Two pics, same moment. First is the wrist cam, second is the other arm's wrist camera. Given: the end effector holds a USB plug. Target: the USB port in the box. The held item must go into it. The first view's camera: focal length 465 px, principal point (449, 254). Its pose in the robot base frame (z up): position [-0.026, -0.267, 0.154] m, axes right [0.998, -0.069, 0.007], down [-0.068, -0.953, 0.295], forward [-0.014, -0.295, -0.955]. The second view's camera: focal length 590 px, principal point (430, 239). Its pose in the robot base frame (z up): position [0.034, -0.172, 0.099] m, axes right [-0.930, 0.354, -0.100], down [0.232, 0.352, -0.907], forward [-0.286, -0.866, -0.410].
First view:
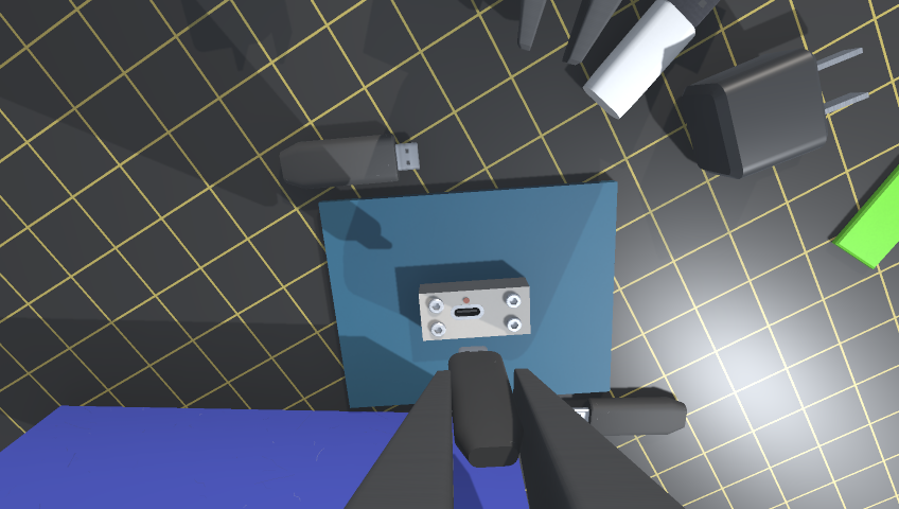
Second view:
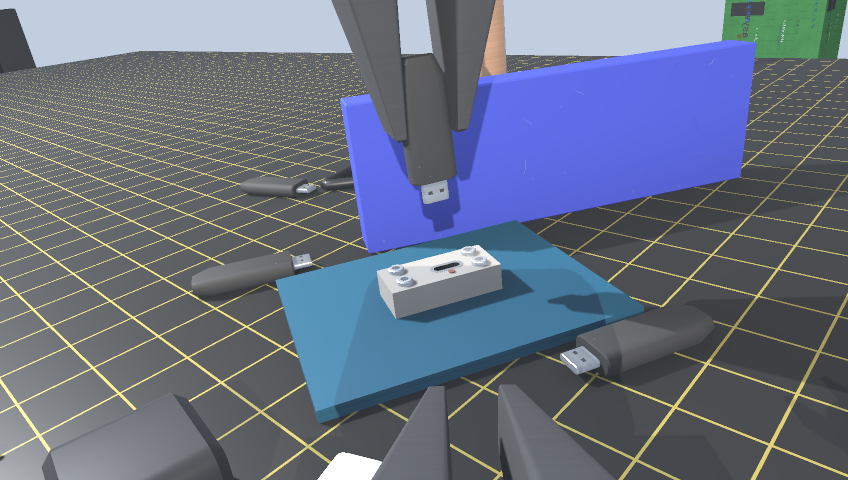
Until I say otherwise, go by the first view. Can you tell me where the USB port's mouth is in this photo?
(467, 312)
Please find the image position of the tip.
(472, 349)
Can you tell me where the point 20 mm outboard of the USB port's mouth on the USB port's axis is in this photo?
(470, 340)
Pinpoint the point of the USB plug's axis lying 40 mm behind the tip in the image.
(491, 446)
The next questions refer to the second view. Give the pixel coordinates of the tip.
(436, 200)
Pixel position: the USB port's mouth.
(446, 266)
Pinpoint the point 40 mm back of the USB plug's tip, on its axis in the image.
(417, 67)
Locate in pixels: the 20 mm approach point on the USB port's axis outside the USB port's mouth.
(440, 208)
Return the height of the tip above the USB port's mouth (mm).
22 mm
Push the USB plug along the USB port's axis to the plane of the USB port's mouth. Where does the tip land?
(443, 264)
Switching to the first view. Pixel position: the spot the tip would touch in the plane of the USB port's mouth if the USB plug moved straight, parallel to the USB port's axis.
(469, 317)
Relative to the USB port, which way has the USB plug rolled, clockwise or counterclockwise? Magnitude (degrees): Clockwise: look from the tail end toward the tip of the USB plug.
clockwise, 3 degrees
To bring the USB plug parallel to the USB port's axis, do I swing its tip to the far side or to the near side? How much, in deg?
0 degrees
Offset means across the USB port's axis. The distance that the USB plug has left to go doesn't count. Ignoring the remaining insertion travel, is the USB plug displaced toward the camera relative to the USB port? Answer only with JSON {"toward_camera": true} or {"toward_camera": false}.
{"toward_camera": false}
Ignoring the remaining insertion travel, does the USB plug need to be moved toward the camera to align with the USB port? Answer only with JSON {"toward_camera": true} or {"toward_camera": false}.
{"toward_camera": true}
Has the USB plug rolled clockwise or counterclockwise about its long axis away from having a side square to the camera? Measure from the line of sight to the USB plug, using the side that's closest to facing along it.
clockwise
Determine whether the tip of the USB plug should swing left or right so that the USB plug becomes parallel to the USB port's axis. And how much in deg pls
right, 2 degrees
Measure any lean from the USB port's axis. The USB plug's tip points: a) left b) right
a
